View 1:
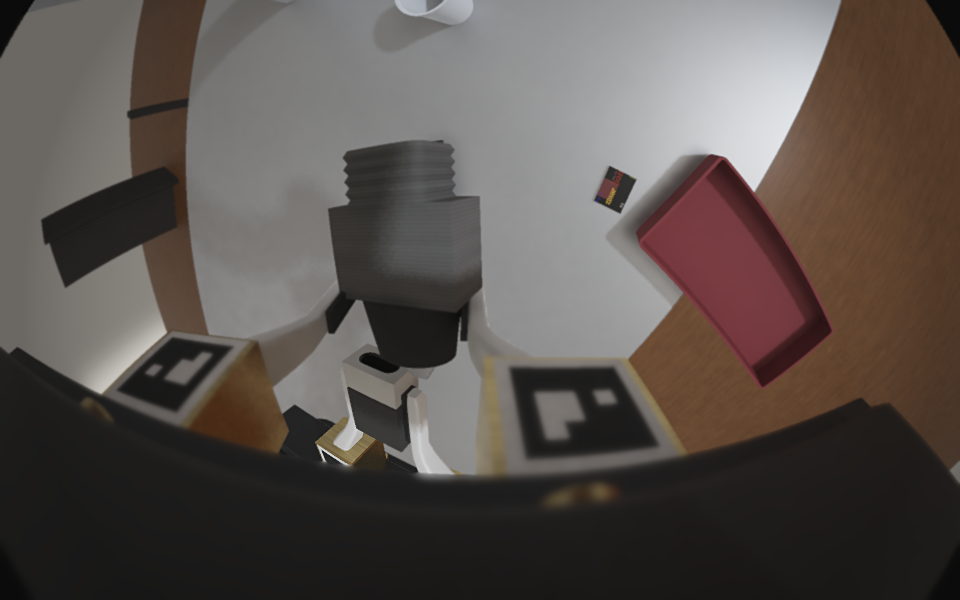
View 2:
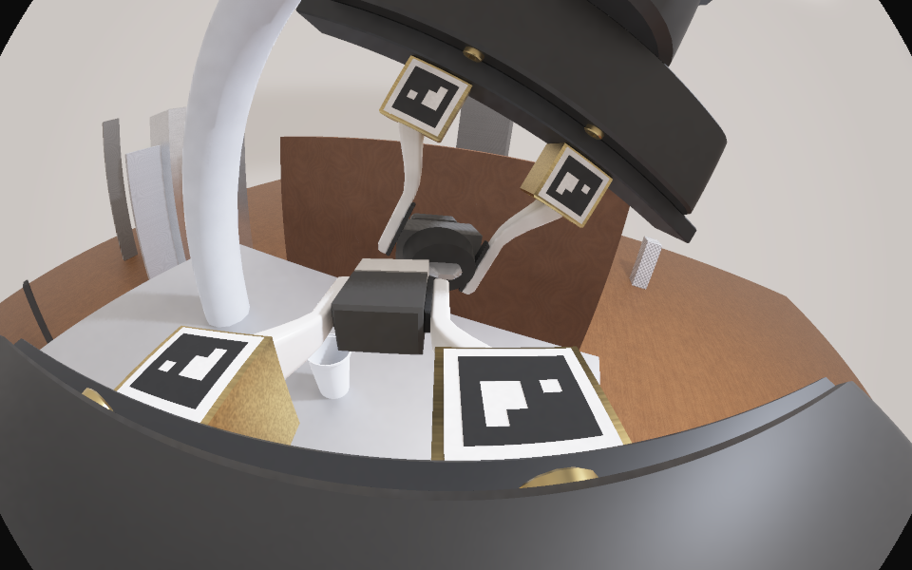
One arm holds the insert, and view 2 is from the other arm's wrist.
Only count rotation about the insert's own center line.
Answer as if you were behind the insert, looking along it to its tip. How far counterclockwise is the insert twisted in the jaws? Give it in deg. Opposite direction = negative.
-22.4

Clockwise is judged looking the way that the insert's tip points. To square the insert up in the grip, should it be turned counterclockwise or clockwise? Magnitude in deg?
Counterclockwise, 22.4°

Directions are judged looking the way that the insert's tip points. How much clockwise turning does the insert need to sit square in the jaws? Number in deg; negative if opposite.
-22.4

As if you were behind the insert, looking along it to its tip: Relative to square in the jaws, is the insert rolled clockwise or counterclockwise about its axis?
Clockwise

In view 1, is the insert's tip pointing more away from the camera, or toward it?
Away
